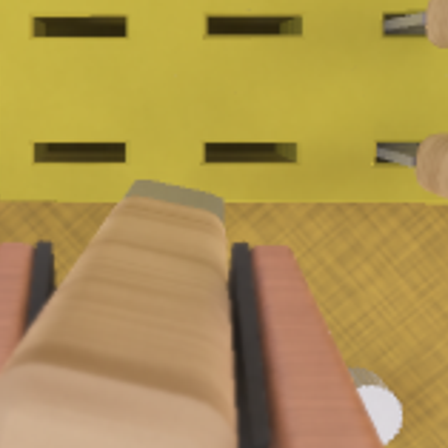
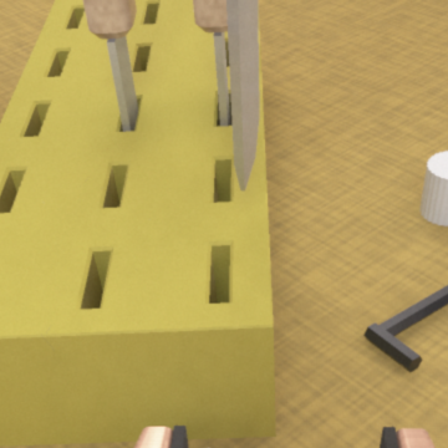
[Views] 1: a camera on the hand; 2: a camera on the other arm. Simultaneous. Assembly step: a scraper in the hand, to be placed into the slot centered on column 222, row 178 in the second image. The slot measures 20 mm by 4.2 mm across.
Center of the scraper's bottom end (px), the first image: (179,188)
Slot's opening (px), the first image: (250,153)
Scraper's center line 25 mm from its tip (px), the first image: (174,207)
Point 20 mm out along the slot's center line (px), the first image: (263,161)
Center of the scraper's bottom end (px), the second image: (248,173)
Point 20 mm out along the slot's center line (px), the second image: (215,94)
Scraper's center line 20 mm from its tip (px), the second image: (245,83)
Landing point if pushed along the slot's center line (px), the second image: (250,212)
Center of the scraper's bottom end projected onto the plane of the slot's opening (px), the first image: (177,183)
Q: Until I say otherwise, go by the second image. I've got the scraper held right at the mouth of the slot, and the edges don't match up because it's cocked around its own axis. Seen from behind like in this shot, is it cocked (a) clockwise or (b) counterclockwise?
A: a
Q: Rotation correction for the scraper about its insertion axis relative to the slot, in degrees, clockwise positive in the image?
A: -11
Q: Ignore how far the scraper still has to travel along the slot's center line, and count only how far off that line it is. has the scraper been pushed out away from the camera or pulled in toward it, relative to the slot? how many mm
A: pulled in toward the camera, 15.8 mm
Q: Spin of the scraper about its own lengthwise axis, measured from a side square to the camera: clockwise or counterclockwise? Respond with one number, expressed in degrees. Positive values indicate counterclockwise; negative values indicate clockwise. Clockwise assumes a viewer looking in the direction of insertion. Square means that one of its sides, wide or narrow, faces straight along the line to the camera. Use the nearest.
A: -12
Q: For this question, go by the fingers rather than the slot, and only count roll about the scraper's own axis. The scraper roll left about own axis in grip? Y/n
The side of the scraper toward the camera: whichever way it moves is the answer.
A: Yes
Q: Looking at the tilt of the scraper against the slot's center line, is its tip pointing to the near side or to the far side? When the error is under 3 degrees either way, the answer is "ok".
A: Far side
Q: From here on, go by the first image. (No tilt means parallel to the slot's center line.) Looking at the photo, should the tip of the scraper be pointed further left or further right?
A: It should be pointed further left.
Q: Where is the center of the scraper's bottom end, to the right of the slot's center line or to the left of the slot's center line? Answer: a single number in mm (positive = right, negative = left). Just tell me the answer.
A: -15.6
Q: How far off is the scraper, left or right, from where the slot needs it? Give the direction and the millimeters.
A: 15.6 mm left
